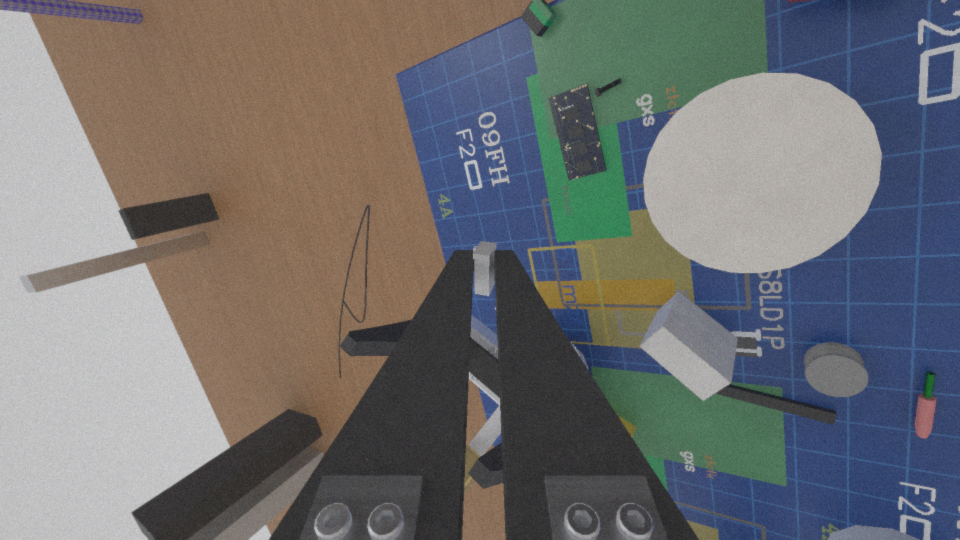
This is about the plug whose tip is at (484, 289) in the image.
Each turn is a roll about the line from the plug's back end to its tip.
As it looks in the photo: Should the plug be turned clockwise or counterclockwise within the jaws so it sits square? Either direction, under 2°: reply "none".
counterclockwise
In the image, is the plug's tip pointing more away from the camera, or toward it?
away
